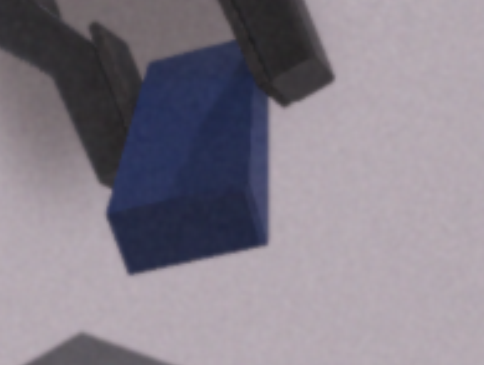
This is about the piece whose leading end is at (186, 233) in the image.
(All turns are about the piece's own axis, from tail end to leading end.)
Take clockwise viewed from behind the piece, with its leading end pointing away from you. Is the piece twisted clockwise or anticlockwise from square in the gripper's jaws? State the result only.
Anticlockwise

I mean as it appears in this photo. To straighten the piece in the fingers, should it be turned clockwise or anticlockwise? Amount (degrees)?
16° anticlockwise

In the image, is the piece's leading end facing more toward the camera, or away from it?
Toward
